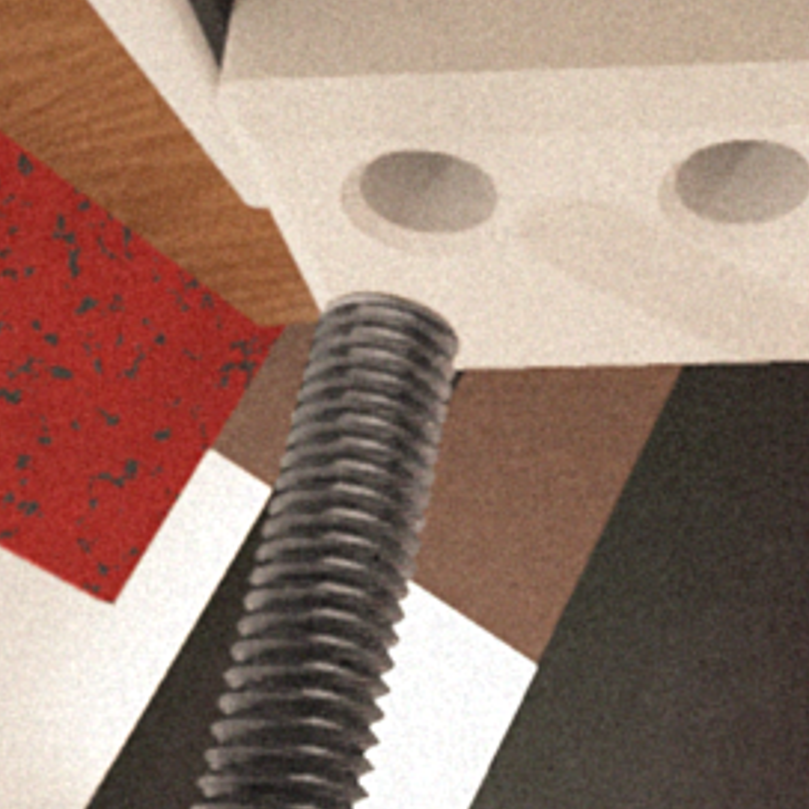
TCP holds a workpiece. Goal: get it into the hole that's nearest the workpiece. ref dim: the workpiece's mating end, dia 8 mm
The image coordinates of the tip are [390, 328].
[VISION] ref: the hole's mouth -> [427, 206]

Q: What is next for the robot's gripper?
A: Tilt the workpiece's rear end 6 deg to the right, pivoting on its tip. Shift the workpiece 1 mm to the right and 4 mm further from the camera. Then guide it straight in.
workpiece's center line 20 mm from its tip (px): [311, 676]
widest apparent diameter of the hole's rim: 140 px
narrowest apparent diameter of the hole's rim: 83 px
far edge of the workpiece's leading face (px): [388, 362]
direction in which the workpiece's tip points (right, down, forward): [0.11, -0.90, 0.43]
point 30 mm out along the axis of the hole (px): [384, 673]
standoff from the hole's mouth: 12 mm
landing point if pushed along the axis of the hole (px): [408, 158]
